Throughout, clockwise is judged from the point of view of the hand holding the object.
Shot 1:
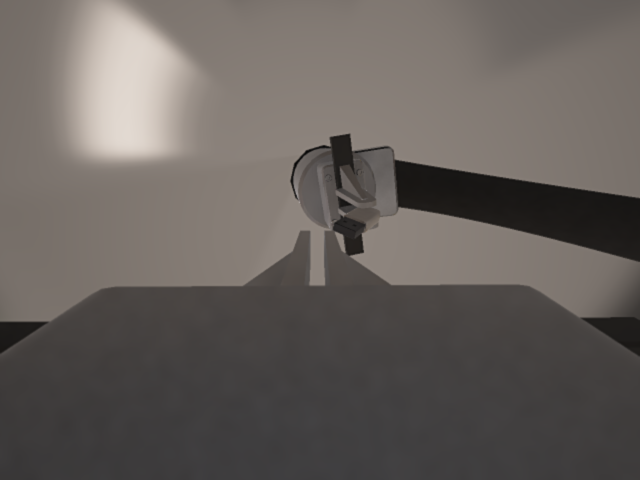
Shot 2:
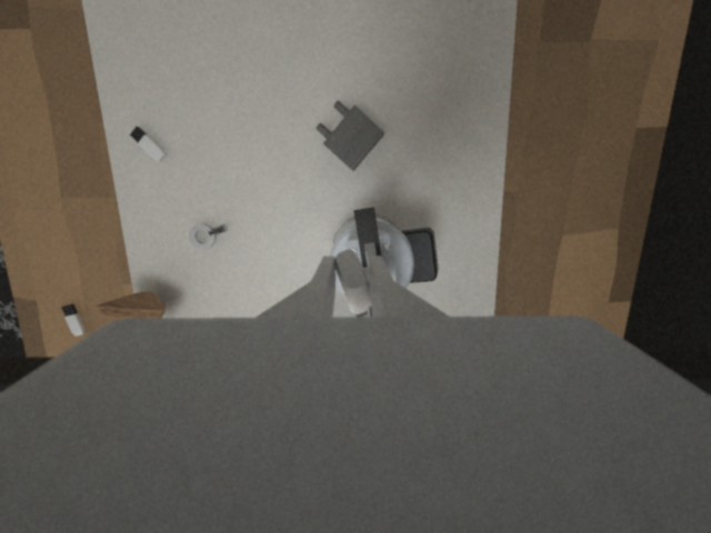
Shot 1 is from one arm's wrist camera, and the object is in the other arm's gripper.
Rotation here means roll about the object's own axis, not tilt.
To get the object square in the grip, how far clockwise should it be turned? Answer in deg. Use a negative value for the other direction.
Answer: 20.5

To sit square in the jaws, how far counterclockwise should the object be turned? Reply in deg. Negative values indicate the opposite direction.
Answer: -20.5

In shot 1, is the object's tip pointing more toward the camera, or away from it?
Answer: Toward
